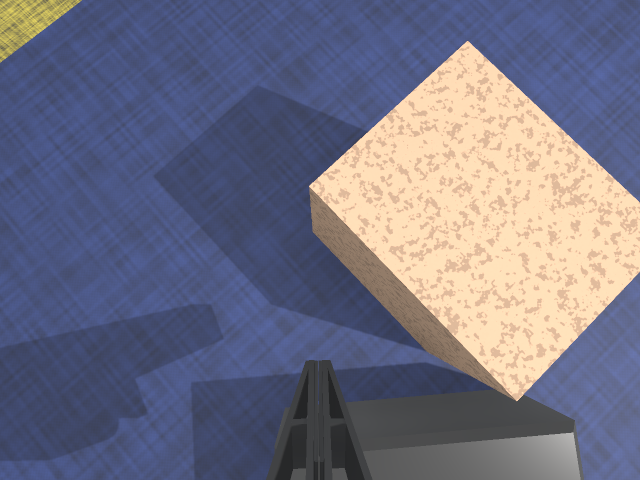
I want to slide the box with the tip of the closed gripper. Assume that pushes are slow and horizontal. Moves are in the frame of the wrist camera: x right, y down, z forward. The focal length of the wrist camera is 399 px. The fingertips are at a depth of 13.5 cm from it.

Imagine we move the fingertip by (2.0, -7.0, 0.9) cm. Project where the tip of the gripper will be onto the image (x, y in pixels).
(373, 177)

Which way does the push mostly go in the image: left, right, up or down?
up

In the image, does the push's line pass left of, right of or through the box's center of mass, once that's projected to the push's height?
Left of it

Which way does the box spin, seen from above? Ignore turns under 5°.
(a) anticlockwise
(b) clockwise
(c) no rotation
b
